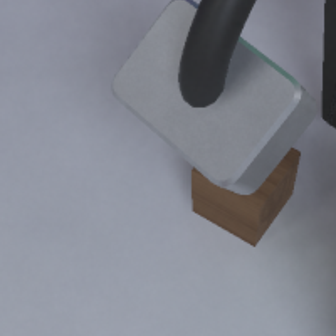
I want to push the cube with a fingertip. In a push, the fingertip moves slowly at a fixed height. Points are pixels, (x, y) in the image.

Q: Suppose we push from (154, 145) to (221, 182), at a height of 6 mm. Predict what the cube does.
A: It slides along with almost no turn.
